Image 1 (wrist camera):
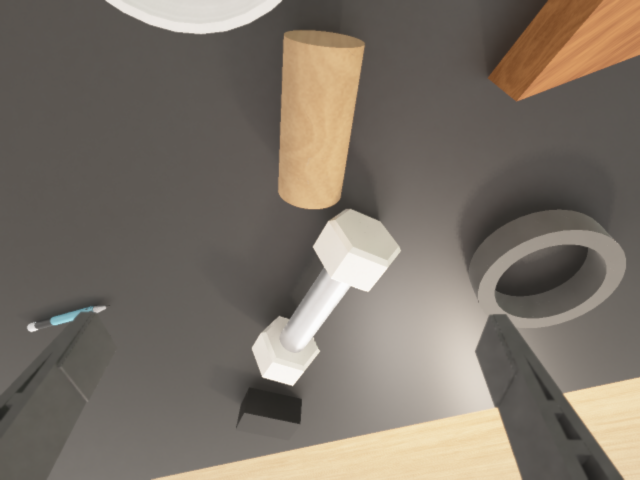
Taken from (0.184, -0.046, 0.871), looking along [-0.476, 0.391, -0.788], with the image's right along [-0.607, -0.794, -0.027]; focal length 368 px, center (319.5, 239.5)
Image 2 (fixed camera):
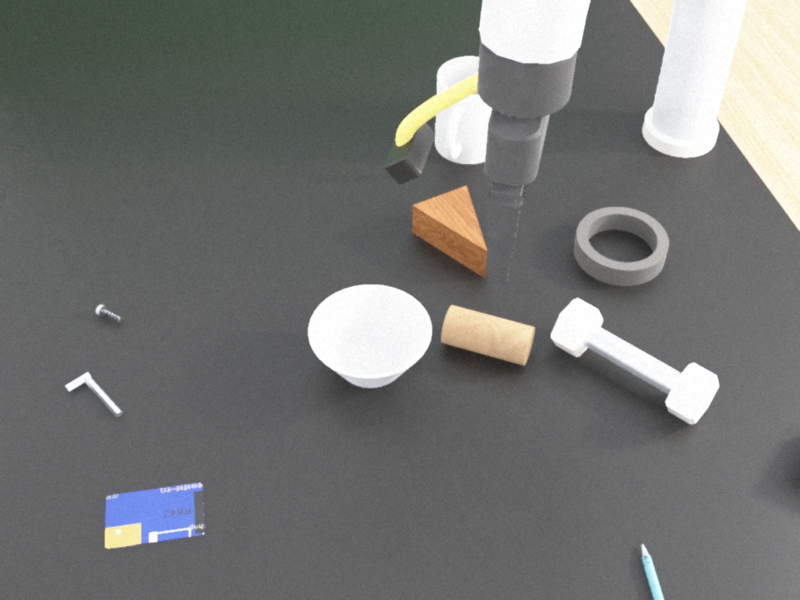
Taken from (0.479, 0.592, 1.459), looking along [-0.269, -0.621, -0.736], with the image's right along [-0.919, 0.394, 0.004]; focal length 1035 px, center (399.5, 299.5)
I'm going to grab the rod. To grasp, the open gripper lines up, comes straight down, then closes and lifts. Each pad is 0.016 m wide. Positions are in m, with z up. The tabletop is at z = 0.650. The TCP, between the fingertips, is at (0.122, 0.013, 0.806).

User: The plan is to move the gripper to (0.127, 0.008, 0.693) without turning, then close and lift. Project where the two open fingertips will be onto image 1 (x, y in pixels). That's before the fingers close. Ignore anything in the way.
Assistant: (209, 145) and (416, 143)

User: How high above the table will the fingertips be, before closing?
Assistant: 0.043 m

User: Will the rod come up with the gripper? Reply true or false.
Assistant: false
